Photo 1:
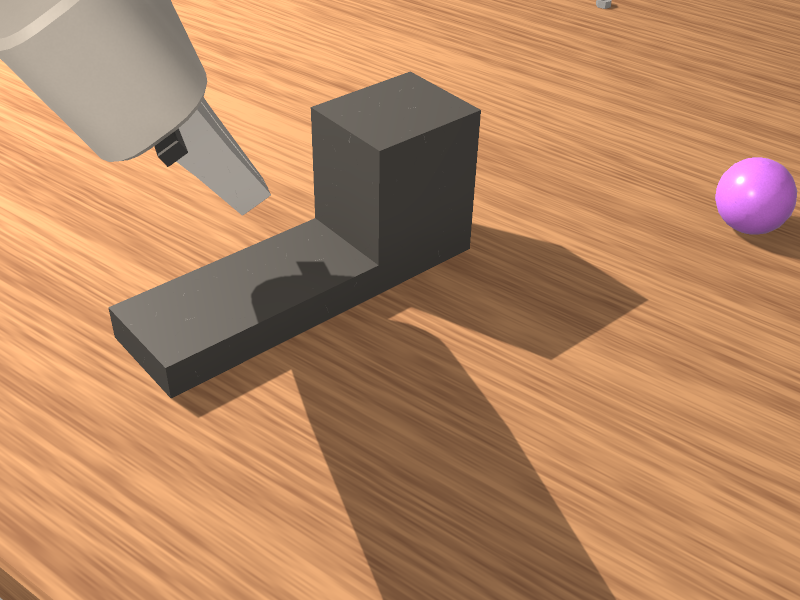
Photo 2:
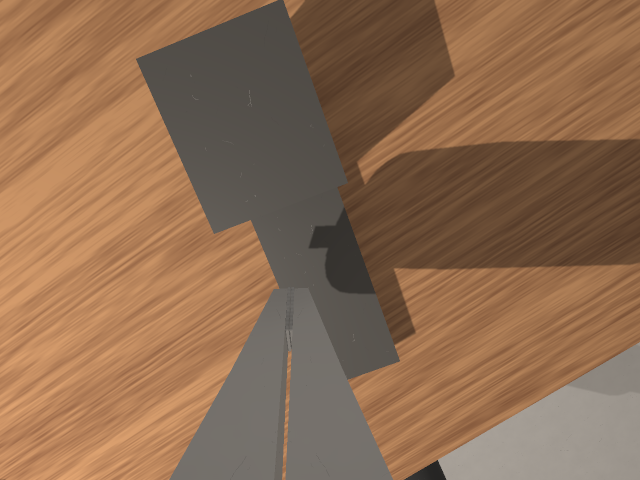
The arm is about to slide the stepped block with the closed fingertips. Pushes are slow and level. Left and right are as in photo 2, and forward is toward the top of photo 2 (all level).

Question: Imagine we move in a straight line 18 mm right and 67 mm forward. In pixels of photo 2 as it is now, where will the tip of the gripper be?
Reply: (335, 134)

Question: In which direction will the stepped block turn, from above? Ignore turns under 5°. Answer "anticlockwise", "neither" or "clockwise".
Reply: anticlockwise
